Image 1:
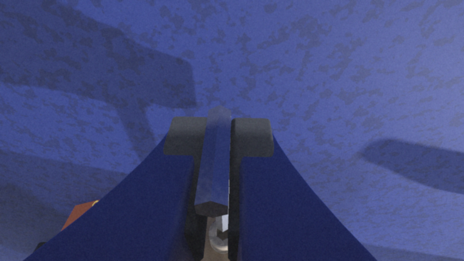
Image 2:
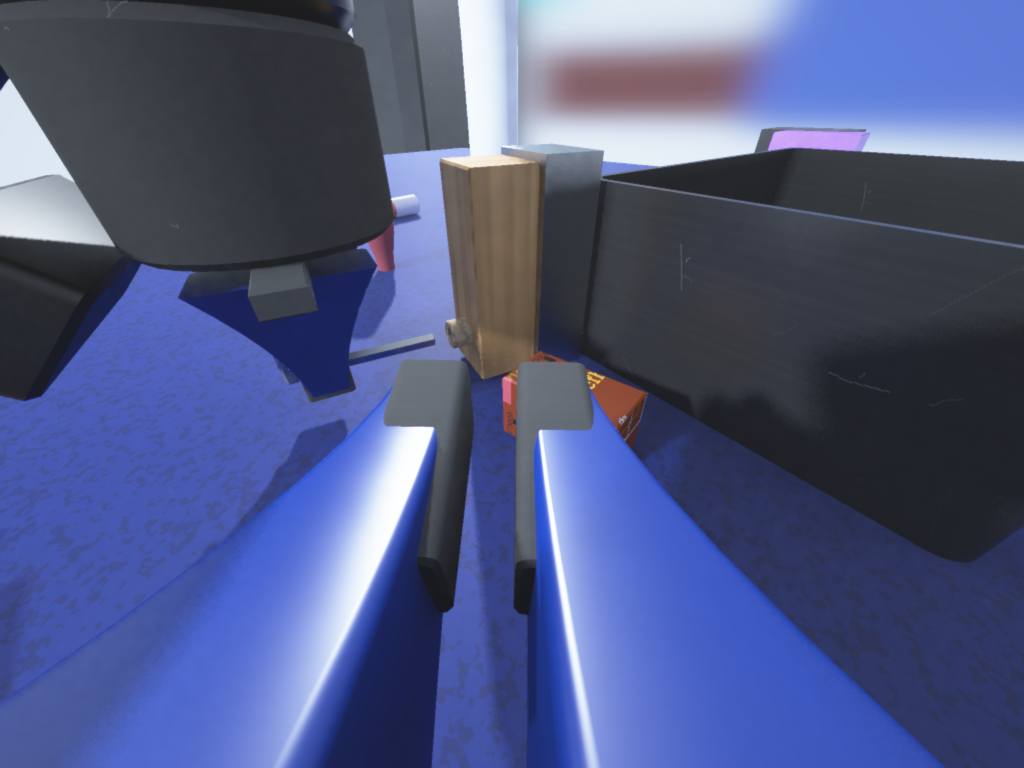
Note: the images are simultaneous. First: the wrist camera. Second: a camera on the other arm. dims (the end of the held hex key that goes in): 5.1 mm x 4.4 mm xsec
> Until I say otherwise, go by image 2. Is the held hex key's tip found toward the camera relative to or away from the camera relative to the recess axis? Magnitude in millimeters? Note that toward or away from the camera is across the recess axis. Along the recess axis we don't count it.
Away, 0.1 mm
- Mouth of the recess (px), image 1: [223, 231]
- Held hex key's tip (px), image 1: [223, 224]
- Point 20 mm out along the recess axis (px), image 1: [222, 207]
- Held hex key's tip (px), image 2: [433, 339]
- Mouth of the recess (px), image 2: [449, 335]
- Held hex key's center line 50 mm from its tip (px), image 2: [285, 375]
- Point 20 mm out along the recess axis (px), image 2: [397, 347]
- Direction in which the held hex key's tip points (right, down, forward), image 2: [0.89, -0.28, 0.37]
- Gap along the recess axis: 6.3 mm
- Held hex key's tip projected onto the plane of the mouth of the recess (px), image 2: [449, 335]
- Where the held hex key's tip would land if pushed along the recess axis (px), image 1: [223, 231]
